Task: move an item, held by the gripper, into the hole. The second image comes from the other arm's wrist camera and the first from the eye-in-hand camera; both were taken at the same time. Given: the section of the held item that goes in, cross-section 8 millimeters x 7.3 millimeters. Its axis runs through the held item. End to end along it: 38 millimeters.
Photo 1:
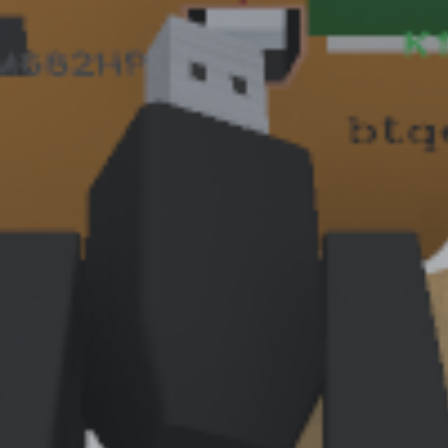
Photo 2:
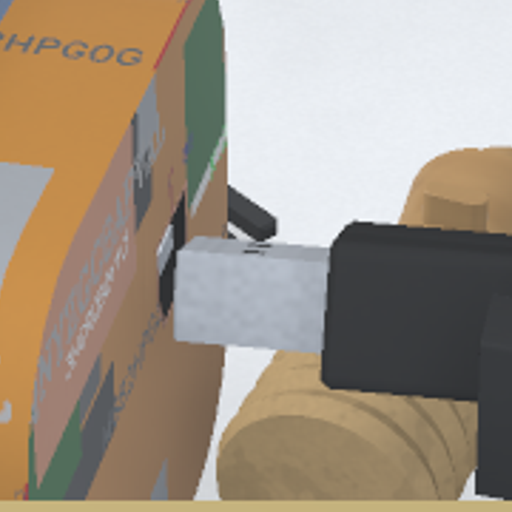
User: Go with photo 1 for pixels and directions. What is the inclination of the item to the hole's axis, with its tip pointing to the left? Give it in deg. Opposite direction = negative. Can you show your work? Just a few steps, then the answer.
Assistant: Tip at [196, 59]
30 mm back along its center line: [204, 369]
If it were straight, that would be at [173, 370]
The difference has a component of 31.1 px to the right
At about 15.15 px/mm, that's 31.1 / 15.15 = 2.1 mm
Its rear end leans asin(2.1 / 30) = 4° that way, so its tip points to the left
Final answer: 4

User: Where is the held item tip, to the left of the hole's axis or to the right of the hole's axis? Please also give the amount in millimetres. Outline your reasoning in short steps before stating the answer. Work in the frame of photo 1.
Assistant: Tip at [196, 59], hole at [244, 46]
Gap along the axis ≈ 1.7 mm
Pushed straight in, it lands at [197, 45]
Its miss has a component of 47.1 px to the left
Scale that way ≈ 12.55 px/mm
Offset = 47.1 / 12.55 = 3.8 mm
Final answer: Left, 3.8 mm

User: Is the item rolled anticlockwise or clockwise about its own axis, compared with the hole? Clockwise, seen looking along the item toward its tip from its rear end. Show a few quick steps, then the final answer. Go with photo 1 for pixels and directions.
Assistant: Across its tip, its midline runs from [150, 44] to [242, 74]
Matched to the hole, that would run from [145, 62] to [247, 57]
So it's rolled about 27° clockwise
Final answer: Clockwise
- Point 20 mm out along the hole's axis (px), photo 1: [236, 236]
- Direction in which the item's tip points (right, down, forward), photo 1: [-0.07, -0.60, 0.80]
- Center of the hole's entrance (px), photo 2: [172, 259]
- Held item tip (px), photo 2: [181, 288]
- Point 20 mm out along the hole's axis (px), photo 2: [419, 292]
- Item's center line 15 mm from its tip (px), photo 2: [372, 305]
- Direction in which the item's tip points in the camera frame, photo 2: [-0.99, -0.09, 0.07]
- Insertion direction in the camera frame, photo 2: [-0.98, -0.12, 0.13]
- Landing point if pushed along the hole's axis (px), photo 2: [160, 285]
